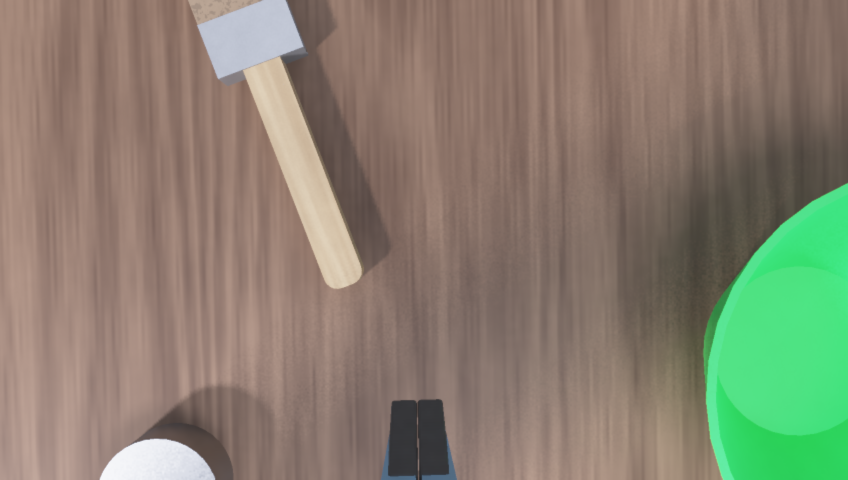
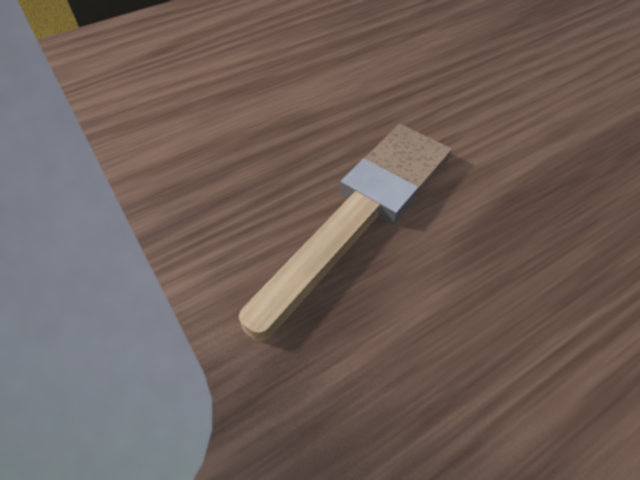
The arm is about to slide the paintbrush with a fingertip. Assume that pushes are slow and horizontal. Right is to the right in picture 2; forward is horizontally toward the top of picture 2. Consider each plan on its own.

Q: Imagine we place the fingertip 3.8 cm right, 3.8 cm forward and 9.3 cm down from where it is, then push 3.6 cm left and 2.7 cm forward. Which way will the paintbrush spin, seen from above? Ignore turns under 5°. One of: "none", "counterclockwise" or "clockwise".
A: clockwise

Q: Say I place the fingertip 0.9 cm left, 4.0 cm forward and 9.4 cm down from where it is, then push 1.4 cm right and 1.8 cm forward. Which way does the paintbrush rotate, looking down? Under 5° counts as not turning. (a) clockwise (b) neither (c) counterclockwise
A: b

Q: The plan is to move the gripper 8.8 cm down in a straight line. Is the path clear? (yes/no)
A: yes

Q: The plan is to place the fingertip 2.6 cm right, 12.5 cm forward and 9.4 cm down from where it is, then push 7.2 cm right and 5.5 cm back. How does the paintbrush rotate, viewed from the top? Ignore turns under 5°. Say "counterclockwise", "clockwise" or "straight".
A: counterclockwise

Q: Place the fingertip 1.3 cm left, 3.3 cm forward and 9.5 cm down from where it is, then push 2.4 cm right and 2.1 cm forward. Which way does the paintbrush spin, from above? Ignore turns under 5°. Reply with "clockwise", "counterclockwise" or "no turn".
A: no turn

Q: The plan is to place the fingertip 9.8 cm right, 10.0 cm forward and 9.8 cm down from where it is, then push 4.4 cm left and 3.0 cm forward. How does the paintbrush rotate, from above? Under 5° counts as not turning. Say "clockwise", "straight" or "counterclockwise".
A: clockwise

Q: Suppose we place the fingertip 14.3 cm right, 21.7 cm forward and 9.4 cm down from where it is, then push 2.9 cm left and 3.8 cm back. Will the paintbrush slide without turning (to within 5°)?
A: Yes.

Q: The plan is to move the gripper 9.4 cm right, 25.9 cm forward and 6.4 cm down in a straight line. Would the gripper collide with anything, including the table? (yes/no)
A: no
